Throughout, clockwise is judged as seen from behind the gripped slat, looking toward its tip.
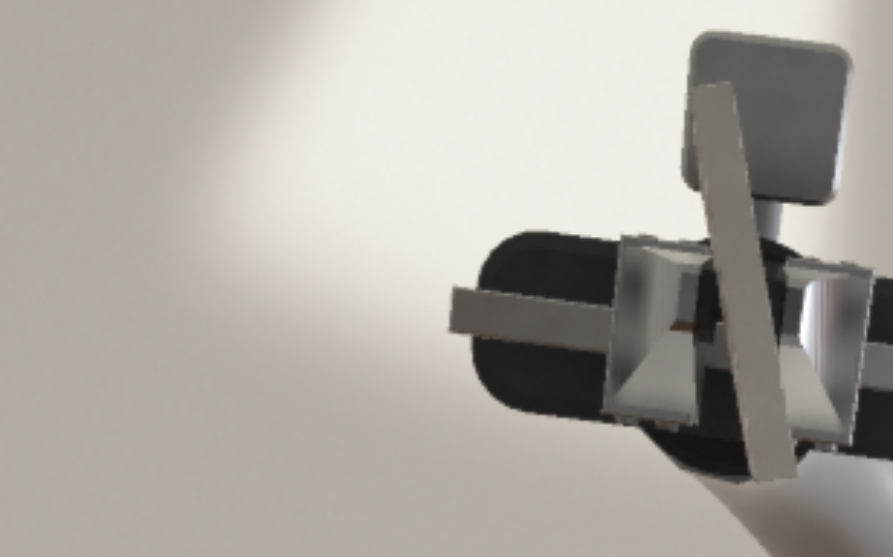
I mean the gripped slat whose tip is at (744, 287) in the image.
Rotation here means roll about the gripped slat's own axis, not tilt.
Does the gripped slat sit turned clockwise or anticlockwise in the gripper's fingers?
Clockwise
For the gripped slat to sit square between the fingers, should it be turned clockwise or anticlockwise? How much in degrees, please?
17° anticlockwise
